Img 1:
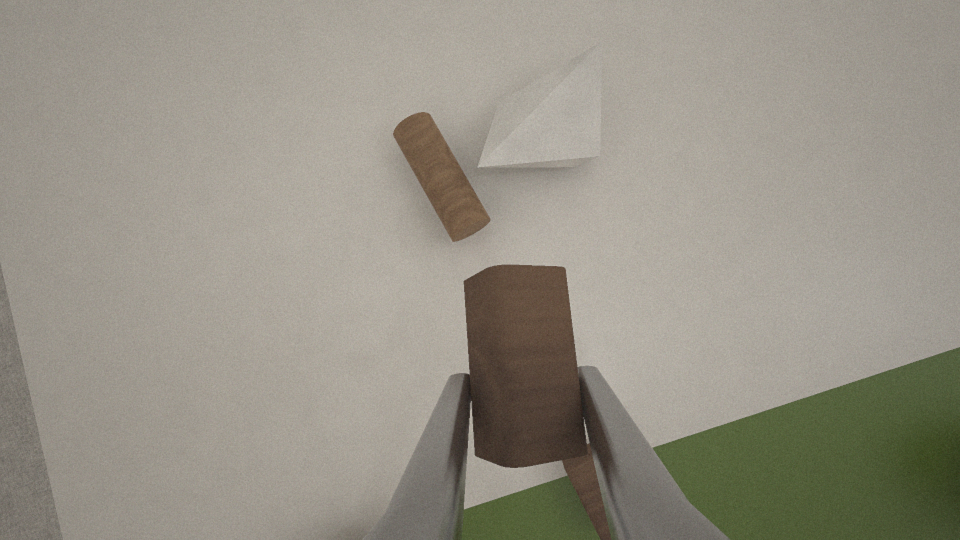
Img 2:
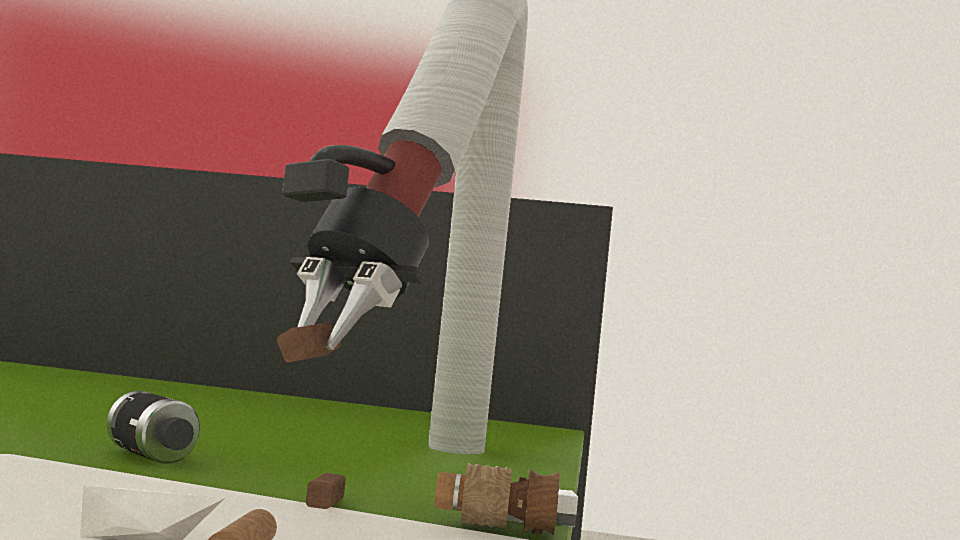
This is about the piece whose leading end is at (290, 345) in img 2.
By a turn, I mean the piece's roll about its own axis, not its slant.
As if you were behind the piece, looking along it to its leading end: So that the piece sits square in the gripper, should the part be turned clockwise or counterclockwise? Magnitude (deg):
Counterclockwise, 30 deg
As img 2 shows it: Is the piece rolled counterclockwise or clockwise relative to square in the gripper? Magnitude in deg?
Counterclockwise, 30 deg
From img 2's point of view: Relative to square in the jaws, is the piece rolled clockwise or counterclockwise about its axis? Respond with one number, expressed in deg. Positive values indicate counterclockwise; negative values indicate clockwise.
30
